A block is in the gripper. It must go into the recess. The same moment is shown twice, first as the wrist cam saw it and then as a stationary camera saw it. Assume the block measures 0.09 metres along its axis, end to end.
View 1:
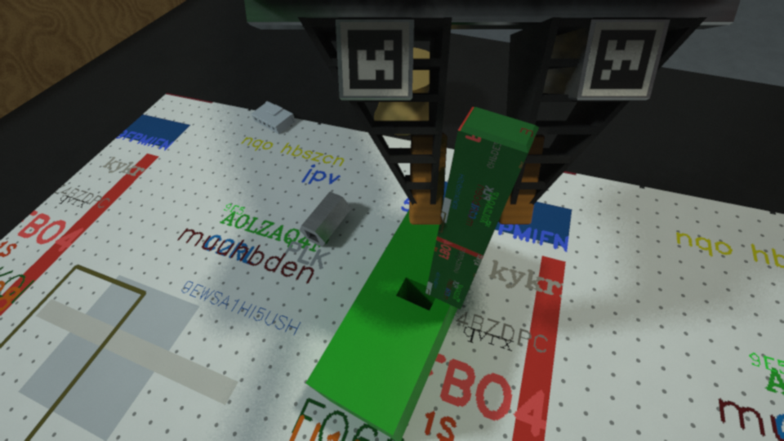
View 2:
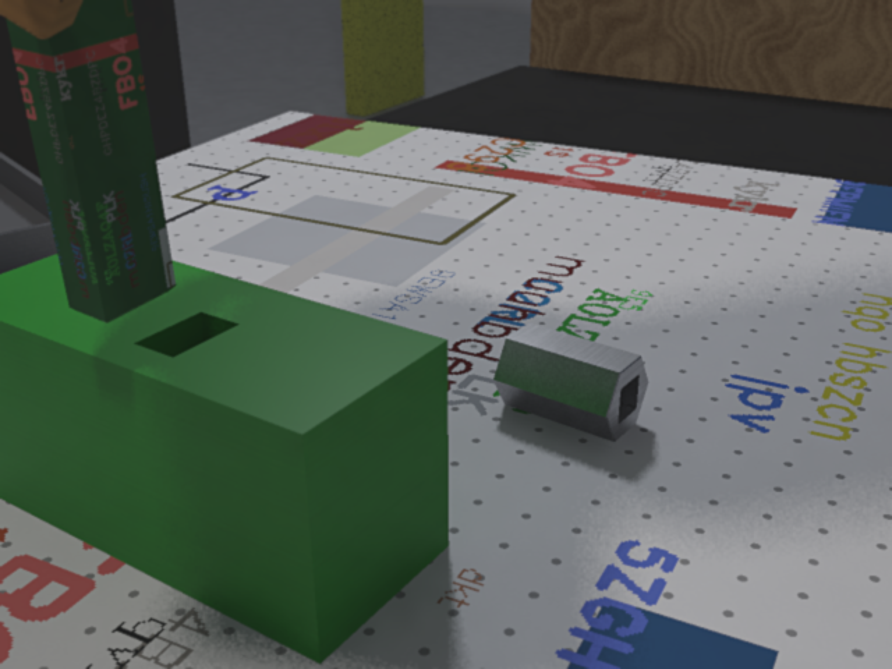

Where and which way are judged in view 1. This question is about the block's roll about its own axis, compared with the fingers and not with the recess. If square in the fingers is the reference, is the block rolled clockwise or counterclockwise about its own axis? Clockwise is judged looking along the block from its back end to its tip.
Clockwise
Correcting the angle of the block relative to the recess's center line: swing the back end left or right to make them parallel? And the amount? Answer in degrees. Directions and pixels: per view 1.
4 degrees left
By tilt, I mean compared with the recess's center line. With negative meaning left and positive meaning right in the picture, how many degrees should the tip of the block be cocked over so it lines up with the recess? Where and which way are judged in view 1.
4°
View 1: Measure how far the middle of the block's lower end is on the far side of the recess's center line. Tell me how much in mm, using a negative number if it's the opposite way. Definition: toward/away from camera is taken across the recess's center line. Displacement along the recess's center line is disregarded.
-4.3
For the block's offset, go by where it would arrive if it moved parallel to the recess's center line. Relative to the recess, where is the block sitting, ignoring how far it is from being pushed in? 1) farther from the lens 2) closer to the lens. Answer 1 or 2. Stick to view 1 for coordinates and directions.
2
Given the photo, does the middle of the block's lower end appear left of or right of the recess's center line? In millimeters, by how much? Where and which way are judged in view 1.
13.1 mm right
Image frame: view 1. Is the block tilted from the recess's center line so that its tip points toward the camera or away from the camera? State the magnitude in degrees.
1 degree toward
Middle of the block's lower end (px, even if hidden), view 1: (446, 293)
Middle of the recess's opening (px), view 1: (417, 293)
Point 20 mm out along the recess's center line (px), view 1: (416, 274)
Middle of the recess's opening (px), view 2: (187, 333)
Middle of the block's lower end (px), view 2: (124, 301)
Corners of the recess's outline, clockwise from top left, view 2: (133, 343), (200, 311), (240, 324), (173, 357)
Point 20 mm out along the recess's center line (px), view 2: (175, 234)
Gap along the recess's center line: 12.0 mm
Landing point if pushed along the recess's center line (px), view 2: (133, 362)
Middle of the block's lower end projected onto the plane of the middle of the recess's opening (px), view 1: (445, 304)
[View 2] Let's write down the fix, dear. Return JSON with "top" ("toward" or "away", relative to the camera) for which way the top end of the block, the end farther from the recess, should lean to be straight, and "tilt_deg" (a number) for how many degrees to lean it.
{"top": "away", "tilt_deg": 4}
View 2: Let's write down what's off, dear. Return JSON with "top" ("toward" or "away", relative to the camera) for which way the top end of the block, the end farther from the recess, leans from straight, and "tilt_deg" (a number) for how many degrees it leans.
{"top": "toward", "tilt_deg": 4}
